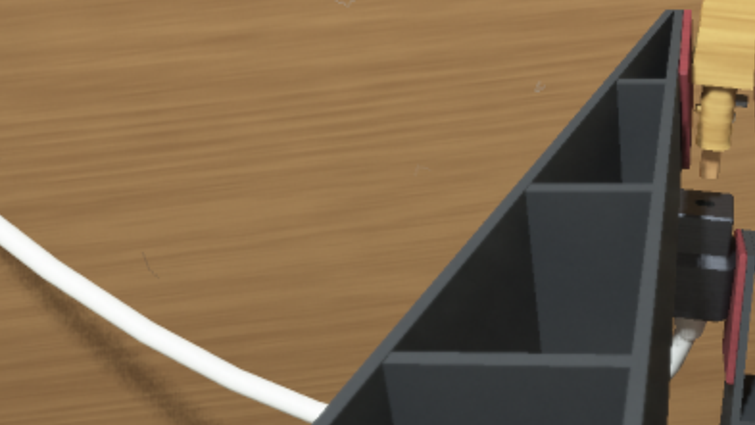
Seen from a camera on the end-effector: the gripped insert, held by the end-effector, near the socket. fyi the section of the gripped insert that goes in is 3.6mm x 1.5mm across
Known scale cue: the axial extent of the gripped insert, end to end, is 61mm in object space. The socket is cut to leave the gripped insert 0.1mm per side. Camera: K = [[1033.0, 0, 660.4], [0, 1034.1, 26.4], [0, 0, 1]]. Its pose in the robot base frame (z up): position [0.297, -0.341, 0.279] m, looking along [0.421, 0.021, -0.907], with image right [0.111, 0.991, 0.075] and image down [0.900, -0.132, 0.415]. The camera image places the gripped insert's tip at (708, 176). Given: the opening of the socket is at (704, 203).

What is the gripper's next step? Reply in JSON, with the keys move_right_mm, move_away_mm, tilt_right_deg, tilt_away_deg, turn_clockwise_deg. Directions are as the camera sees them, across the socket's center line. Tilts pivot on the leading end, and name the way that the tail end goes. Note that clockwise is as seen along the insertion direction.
{"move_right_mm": -0.1, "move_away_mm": 0.0, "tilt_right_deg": 0, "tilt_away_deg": 0, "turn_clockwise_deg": 0}
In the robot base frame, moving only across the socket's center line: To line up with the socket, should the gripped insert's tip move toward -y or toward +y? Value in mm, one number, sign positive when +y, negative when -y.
-0.1
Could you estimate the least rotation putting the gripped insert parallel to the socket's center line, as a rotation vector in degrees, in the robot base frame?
[0, 0, 0]
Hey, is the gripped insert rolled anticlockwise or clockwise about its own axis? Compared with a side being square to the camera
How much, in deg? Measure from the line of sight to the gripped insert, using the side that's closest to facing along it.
Hard to tell from this view: probably between 13° clockwise and 28° anticlockwise. A closer look or another angle would help.
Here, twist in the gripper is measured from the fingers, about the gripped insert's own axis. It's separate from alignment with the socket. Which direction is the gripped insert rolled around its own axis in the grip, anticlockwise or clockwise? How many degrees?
Unclear from this view: somewhere between 33° clockwise and 7° anticlockwise. I'd look again from closer, or from another side.
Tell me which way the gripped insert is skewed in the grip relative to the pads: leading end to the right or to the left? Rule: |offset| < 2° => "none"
Left
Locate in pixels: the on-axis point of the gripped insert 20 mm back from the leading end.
(720, 79)
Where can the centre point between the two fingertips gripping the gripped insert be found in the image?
(723, 54)
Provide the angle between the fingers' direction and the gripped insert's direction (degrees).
90
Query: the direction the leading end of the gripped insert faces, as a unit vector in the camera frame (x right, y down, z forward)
[-0.09, 0.90, 0.43]
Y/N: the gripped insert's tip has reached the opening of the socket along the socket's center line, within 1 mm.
No
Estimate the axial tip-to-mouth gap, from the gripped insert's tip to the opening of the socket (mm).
5.9
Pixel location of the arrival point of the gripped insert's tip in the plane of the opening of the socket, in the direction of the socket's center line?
(705, 203)
